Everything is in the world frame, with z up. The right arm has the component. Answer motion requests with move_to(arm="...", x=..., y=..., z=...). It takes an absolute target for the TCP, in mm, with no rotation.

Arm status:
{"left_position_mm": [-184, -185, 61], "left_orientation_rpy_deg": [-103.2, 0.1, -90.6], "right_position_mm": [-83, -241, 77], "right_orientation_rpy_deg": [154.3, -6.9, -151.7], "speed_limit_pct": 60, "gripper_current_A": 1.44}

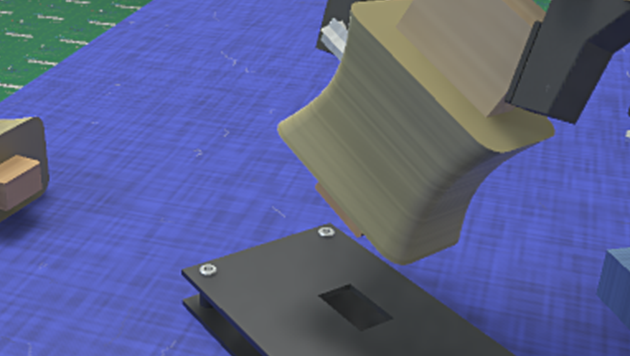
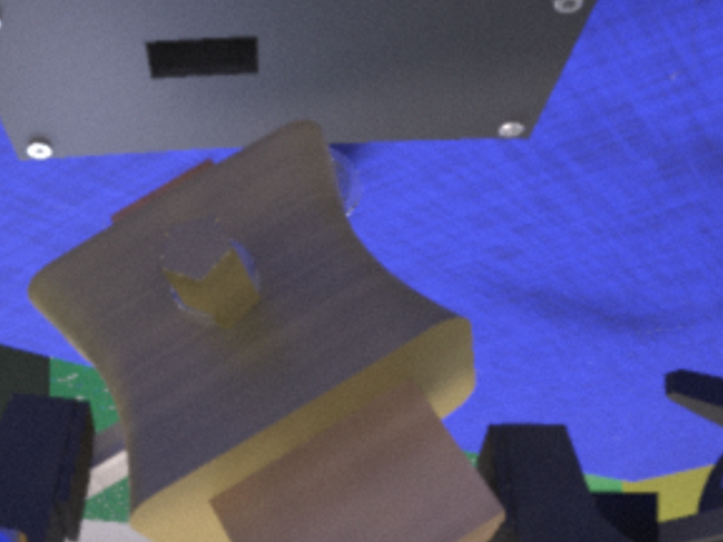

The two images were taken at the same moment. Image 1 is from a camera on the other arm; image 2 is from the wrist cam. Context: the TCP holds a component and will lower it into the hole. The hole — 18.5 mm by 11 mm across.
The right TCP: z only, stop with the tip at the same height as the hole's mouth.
move_to(arm="right", x=-83, y=-241, z=50)
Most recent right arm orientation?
[154.3, -6.9, -151.7]
